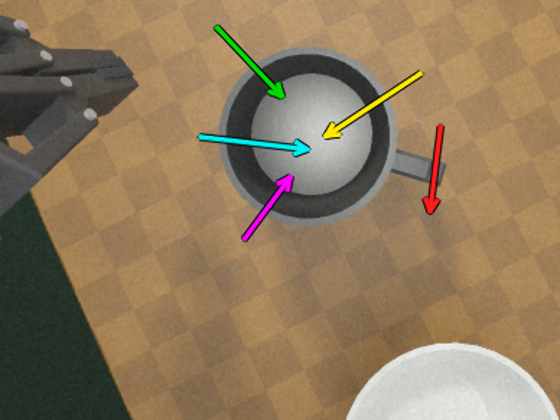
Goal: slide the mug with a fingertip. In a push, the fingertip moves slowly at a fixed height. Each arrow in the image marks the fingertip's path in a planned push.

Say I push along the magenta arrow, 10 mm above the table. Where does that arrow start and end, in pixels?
From (244, 238) to (289, 177)

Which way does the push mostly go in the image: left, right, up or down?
up

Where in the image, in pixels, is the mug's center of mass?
(320, 137)

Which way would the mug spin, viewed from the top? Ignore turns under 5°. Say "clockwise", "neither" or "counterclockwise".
neither
